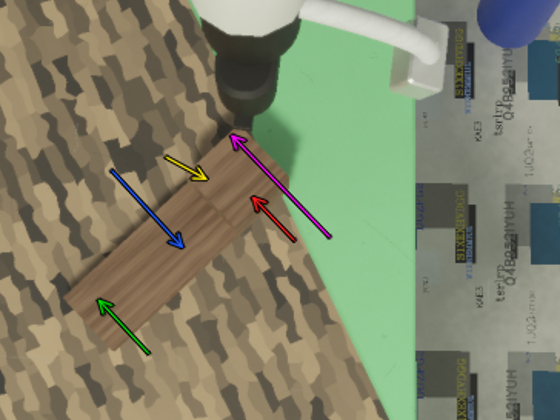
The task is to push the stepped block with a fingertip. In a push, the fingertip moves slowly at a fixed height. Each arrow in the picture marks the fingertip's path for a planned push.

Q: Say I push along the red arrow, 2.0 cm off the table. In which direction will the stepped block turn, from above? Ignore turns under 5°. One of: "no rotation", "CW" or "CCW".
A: CCW
